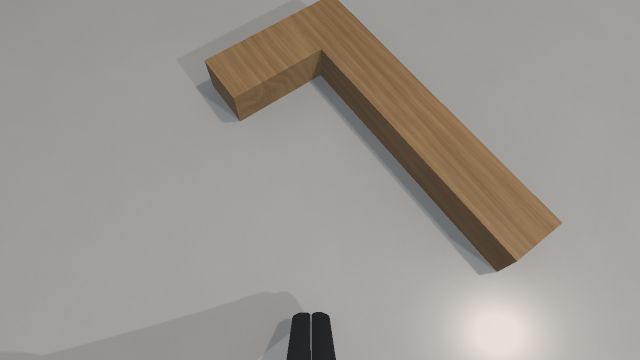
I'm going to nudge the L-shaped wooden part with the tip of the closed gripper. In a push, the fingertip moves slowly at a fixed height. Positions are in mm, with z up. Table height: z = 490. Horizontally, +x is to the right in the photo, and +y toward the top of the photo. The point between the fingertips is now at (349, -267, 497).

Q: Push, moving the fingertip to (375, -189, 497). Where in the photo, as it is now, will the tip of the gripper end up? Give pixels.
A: (388, 84)

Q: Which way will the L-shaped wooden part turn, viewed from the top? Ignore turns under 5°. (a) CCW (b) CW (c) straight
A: a

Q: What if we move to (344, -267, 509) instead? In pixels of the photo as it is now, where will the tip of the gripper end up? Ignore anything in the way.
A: (293, 315)
